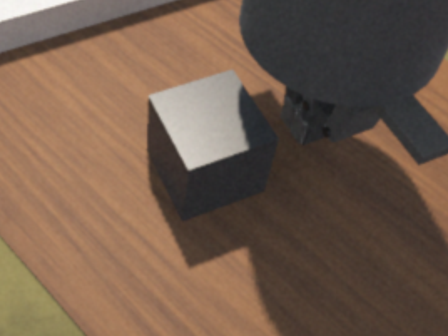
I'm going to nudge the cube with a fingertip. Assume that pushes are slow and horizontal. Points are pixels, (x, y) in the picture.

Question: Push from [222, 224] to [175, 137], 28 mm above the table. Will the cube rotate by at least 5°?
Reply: Yes.
